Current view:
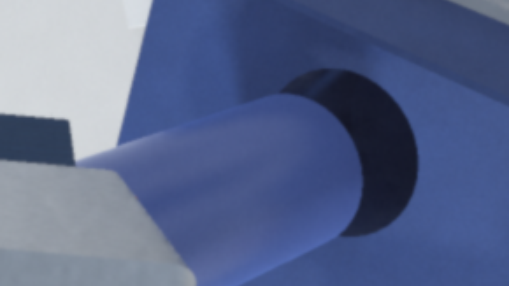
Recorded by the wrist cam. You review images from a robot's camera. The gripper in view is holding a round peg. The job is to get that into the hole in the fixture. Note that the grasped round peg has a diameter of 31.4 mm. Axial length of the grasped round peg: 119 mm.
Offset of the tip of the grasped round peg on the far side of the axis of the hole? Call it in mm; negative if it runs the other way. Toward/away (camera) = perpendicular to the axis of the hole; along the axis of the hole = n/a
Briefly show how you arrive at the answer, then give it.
Tip at (296, 168), hole at (336, 153)
Gap along the axis ≈ 6.6 mm
Pushed straight in, it lands at (314, 161)
Its miss has a component of 23.5 px further from the camera
Scale that way ≈ 4.22 px/mm
Offset = 23.5 / 4.22 = 5.6 mm
Answer: +5.6
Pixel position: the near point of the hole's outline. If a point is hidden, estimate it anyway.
(409, 123)
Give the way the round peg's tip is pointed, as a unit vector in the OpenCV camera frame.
[0.73, -0.23, 0.64]
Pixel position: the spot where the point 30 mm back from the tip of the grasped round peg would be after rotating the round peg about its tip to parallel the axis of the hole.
(206, 205)
